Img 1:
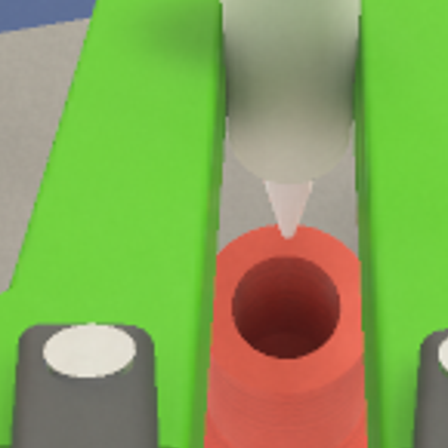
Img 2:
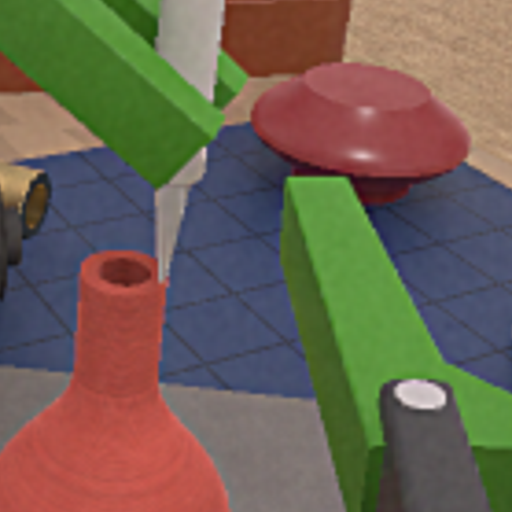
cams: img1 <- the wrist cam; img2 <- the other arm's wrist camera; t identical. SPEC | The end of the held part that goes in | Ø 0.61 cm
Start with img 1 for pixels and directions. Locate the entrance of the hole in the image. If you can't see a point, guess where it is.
(286, 306)
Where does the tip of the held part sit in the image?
(288, 231)
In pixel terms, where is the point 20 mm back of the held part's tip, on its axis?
(289, 131)
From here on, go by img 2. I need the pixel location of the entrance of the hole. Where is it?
(123, 272)
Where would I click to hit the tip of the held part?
(161, 279)
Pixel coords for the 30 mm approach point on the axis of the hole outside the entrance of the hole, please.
(137, 109)
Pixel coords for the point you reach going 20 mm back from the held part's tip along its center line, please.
(173, 173)
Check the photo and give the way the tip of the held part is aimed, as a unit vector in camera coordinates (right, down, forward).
[-0.07, 0.90, 0.44]
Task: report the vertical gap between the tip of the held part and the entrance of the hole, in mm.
0 mm
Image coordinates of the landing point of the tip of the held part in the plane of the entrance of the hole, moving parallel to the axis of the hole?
(161, 280)
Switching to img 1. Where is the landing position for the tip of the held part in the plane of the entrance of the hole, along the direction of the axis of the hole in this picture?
(288, 232)
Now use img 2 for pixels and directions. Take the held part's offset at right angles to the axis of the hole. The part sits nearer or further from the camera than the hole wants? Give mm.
Nearer, 2 mm.
